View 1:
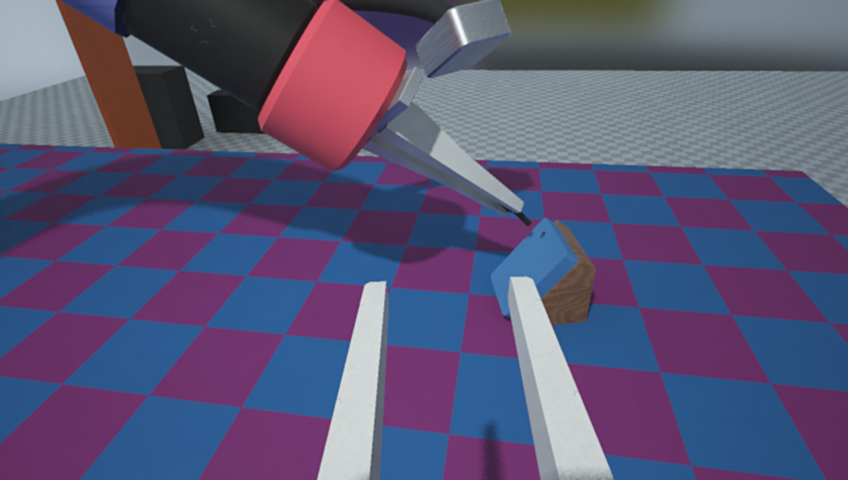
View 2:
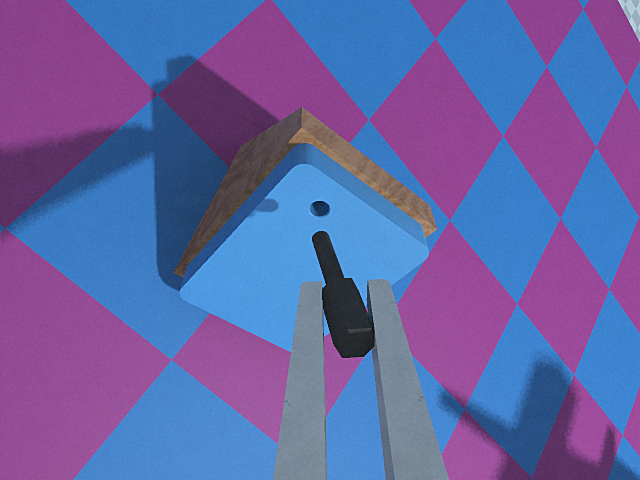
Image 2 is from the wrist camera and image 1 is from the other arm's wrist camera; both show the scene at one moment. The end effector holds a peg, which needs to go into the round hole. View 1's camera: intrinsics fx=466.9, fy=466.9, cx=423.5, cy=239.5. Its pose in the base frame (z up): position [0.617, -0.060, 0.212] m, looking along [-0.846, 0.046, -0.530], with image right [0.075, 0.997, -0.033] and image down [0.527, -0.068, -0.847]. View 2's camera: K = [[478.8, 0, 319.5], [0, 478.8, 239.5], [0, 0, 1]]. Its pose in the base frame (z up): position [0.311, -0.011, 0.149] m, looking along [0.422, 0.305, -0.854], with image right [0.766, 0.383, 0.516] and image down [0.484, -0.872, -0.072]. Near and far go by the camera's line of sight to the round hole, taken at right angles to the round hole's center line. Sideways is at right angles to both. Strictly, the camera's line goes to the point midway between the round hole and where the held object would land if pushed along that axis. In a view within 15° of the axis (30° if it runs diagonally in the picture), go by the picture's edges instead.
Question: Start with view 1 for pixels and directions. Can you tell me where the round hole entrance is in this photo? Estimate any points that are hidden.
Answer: x=542, y=234
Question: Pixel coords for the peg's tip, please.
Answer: x=529, y=223
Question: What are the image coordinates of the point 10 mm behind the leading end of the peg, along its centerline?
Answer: x=520, y=215
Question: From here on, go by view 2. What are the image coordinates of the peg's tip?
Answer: x=320, y=237
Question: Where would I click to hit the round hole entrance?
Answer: x=319, y=209
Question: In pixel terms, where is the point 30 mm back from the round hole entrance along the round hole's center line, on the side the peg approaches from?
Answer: x=321, y=297
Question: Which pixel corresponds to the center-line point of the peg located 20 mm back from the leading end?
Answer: x=340, y=296
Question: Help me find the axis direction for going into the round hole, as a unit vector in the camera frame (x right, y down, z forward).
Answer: [-0.01, -0.64, 0.76]
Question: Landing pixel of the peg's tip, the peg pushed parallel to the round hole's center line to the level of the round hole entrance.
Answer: x=319, y=204
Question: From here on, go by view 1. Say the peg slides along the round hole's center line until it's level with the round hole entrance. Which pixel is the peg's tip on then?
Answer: x=543, y=232
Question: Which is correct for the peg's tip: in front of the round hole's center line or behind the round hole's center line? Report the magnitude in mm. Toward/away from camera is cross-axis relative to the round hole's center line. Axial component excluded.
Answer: 1 mm behind
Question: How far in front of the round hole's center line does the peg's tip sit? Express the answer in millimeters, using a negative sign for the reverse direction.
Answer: -1
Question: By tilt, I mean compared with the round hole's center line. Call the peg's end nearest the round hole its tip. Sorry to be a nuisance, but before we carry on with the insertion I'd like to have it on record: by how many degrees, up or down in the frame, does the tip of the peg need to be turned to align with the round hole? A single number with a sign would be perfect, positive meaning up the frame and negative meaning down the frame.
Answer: +8°
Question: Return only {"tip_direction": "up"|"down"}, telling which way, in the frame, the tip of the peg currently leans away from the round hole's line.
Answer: {"tip_direction": "down"}
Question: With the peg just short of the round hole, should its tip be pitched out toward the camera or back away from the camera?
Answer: Out toward the camera
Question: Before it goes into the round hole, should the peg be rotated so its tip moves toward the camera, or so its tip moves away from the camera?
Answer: It should be rotated so its tip moves toward the camera.
